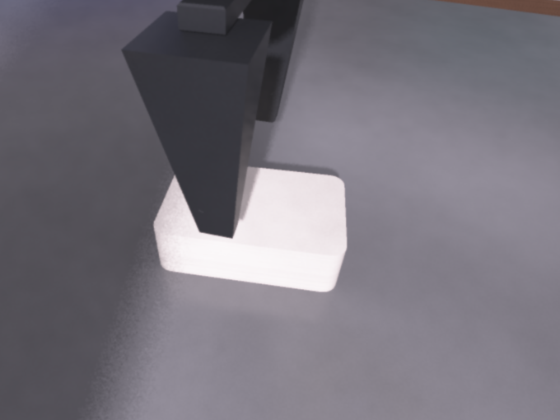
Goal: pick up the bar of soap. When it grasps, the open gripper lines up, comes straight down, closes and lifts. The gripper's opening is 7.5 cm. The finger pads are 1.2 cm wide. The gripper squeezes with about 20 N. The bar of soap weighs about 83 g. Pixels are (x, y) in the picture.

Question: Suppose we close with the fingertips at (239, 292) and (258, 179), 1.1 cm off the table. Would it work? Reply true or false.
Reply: true
